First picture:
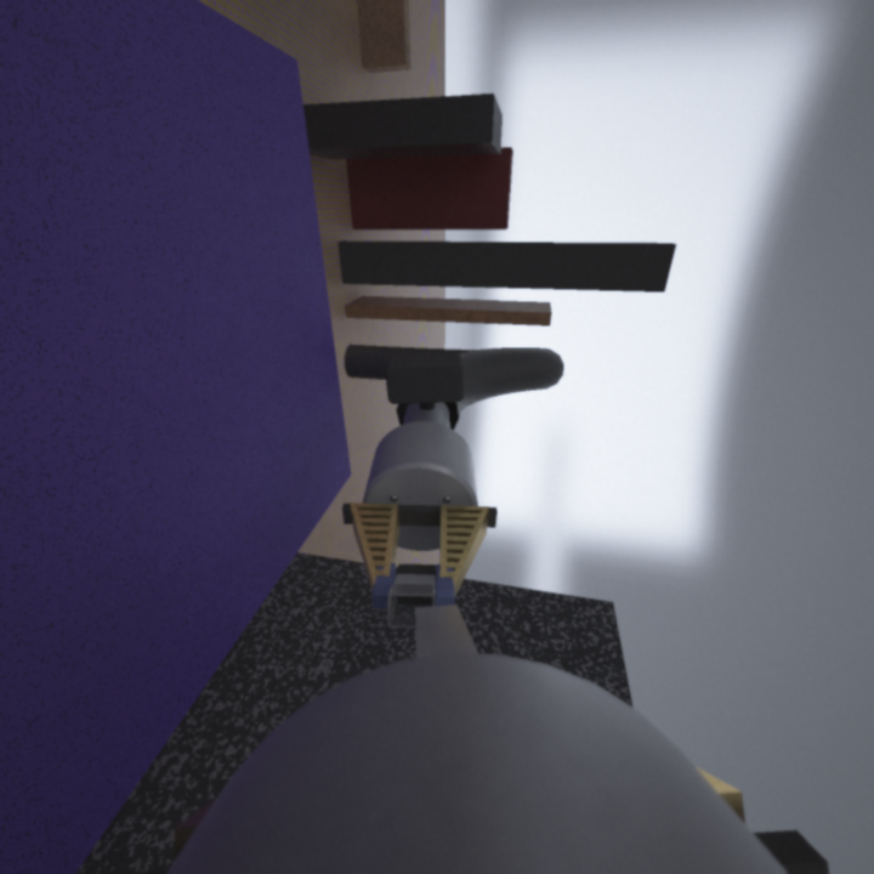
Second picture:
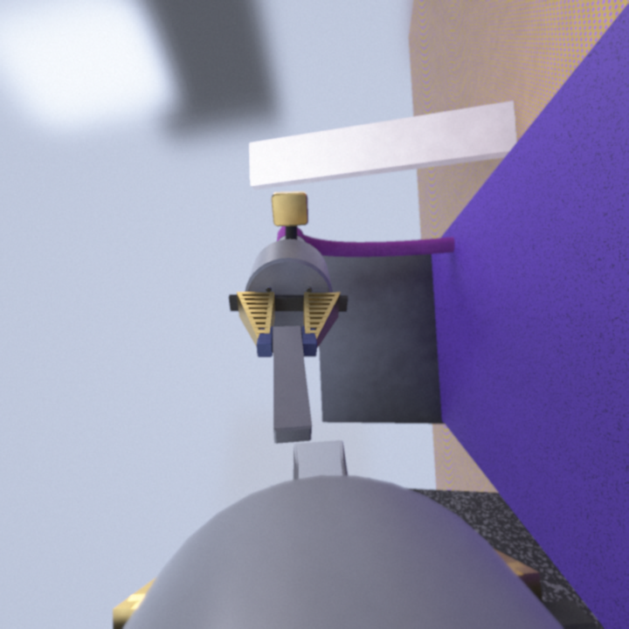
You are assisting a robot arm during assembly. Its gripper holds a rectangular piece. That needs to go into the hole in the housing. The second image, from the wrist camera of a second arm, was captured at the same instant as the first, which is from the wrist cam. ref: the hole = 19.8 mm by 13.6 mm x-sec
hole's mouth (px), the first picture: (411, 610)
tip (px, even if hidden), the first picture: (436, 620)
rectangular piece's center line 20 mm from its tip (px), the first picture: (439, 633)
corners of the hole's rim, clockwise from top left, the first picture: (390, 595), (432, 596), (431, 626), (389, 625)
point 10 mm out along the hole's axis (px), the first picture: (409, 618)
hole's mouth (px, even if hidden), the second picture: (318, 452)
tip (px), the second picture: (293, 436)
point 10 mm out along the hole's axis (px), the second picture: (317, 434)
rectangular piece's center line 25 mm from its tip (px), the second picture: (290, 395)
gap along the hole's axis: 10.2 mm
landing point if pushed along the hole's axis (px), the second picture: (292, 455)
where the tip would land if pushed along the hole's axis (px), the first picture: (436, 612)
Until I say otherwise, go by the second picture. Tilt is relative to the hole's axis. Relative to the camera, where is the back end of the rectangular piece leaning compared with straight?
Toward the camera
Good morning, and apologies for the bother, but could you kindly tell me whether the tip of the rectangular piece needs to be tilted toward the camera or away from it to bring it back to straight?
Toward
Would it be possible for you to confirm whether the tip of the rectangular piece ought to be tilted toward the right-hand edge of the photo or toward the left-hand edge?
It ought to be tilted toward the left-hand edge.
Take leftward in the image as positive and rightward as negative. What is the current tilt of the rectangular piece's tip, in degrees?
-4°
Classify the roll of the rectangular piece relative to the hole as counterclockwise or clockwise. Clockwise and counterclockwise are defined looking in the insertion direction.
counterclockwise
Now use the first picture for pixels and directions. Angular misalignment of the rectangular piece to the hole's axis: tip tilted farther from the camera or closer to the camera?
farther
